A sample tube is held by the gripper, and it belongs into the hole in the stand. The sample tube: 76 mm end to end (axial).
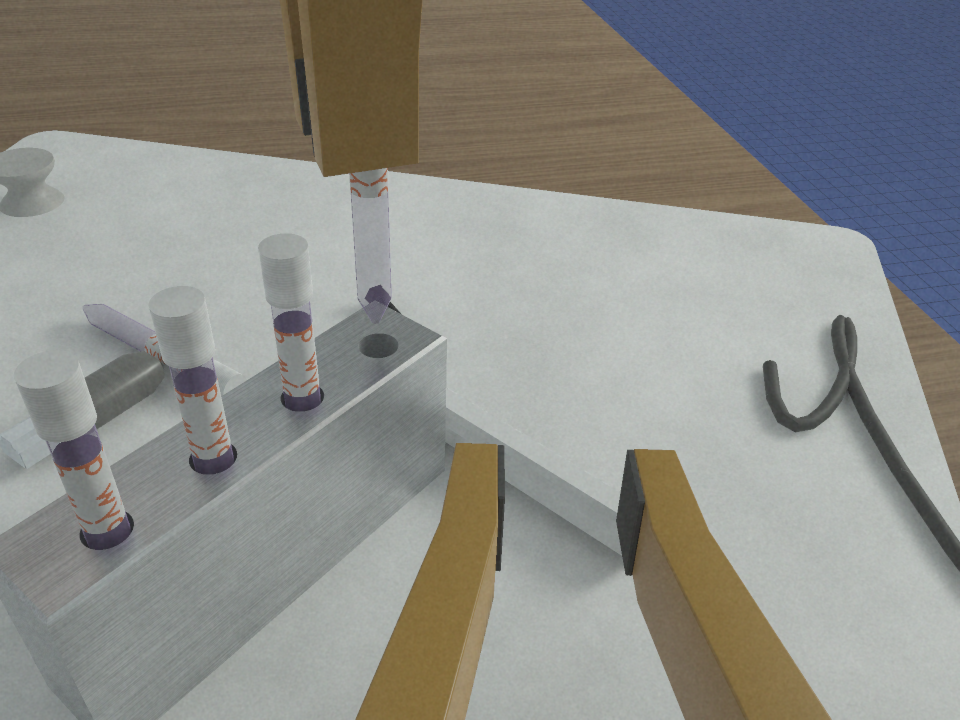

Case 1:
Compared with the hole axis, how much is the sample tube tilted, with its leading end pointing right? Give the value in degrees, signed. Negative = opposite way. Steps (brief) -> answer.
Leading end at (375, 321)
30 mm back along its center line: (370, 217)
If it were straight, that would be at (370, 217)
The difference has a component of 0.1 px right
At about 4.35 px/mm, that's 0.1 / 4.35 = 0.0 mm
Its top leans asin(0.0 / 30) = 0° that way
Final answer: 0

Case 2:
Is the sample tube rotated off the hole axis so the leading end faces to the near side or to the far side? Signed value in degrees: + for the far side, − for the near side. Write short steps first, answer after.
Leading end at (375, 321)
30 mm back along its center line: (370, 217)
If it were straight, that would be at (370, 217)
The difference has a component of 0.1 px to the near side
At about 2.18 px/mm, that's 0.1 / 2.18 = 0.0 mm
Its top leans asin(0.0 / 30) = 0° that way
Final answer: 0

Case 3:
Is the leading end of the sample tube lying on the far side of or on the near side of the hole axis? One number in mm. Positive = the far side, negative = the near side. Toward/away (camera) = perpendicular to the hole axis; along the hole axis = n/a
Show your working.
Leading end at (375, 321), hole at (378, 345)
Gap along the axis ≈ 7.3 mm
Pushed straight in, it lands at (376, 343)
Its miss has a component of 1.8 px to the far side
Scale that way ≈ 2.39 px/mm
Offset = 1.8 / 2.39 = 0.8 mm
Final answer: 0.8
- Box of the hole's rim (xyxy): [358, 333, 398, 358]
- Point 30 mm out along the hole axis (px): (373, 246)
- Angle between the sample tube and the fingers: 1°
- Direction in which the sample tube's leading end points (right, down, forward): [-0.03, 0.77, 0.64]
